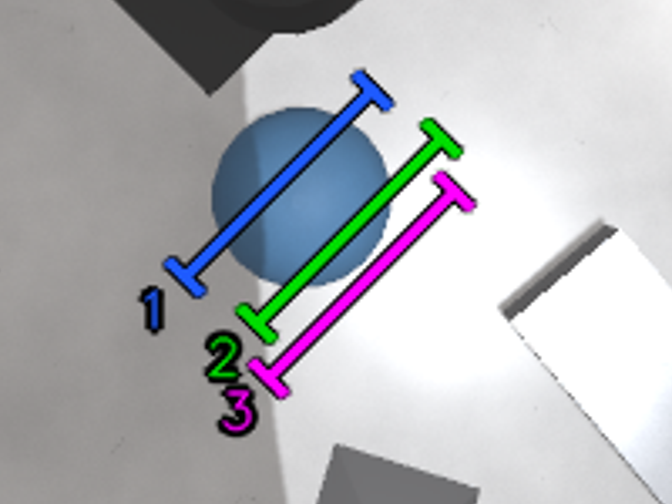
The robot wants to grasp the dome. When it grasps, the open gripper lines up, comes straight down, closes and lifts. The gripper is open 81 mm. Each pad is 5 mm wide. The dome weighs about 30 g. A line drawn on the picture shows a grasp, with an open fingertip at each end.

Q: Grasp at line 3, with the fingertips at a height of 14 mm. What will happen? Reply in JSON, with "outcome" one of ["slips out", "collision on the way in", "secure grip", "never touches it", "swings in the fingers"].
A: {"outcome": "never touches it"}
